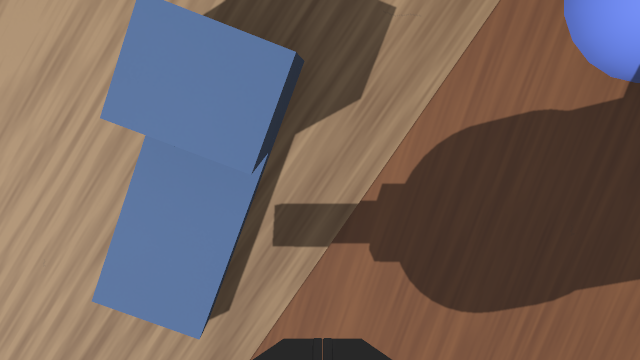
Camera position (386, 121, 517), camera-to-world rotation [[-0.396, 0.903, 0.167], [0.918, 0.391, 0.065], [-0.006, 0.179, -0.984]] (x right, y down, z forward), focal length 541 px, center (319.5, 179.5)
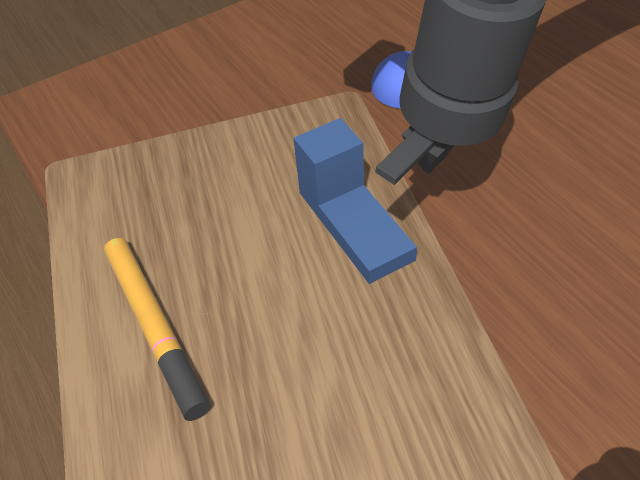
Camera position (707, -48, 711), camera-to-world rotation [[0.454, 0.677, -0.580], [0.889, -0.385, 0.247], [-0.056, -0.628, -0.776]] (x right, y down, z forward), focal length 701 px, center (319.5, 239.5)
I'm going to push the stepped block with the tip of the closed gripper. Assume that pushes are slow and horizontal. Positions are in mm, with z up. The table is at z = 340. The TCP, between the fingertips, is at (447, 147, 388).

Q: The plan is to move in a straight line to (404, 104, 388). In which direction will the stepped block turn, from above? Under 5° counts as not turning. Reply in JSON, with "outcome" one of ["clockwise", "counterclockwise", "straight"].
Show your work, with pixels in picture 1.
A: The push goes from (322, 343) to (223, 123).
In picture 1, it goes mostly up.
The center of mass is at (204, 141). Projected to the push's height, it's at (179, 154).
The push's line passes right of the center of mass.
Pushing up, right of the center of mass, turns it counterclockwise.
Answer: {"outcome": "counterclockwise"}
